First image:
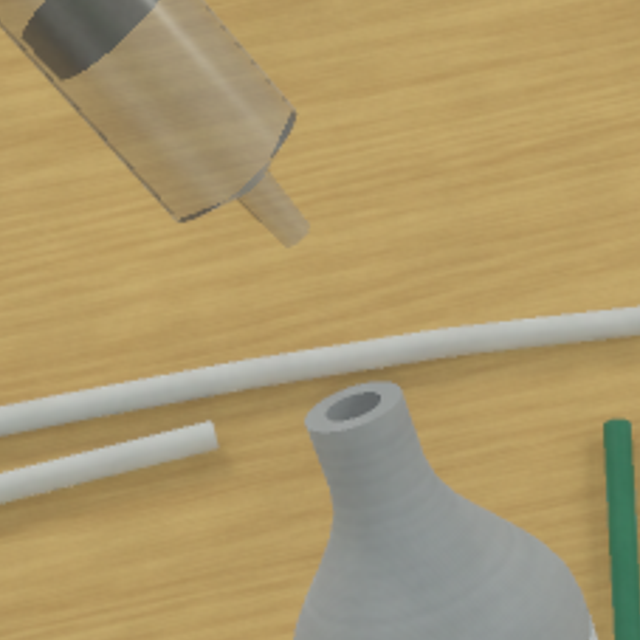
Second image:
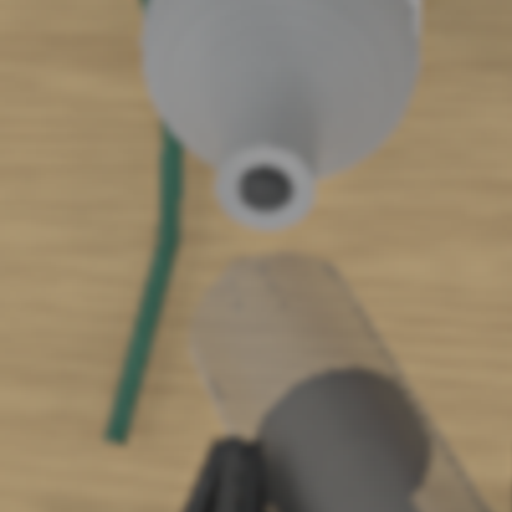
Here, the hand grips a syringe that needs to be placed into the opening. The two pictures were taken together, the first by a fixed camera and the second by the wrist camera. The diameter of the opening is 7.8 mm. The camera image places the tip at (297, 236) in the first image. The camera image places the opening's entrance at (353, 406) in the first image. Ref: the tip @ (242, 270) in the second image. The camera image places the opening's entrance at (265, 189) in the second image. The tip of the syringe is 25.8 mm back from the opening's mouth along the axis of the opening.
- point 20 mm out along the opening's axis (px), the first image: (303, 268)
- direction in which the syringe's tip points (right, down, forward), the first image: [0.60, 0.61, 0.51]
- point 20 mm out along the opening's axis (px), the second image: (255, 275)
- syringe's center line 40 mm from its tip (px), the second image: (353, 475)
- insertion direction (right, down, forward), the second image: [0.00, -0.59, 0.80]
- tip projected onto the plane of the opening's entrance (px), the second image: (257, 158)
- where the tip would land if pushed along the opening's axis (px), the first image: (363, 418)

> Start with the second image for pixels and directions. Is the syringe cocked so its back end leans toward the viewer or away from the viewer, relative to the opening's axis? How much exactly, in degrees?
toward, 5°

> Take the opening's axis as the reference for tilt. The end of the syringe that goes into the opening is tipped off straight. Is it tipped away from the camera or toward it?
away

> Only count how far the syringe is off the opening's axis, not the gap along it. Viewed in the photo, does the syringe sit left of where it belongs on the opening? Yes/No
Yes

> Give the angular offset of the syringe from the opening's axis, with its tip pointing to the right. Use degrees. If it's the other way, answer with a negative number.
-20

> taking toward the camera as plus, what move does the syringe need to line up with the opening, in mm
-4.7 mm

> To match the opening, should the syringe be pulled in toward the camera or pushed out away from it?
Pushed out

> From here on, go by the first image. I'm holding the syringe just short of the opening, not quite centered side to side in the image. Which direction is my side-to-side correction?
Leftward.

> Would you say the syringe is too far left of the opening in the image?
No

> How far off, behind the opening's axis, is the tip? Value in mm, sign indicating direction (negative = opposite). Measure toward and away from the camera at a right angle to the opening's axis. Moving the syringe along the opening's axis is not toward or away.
-4.9
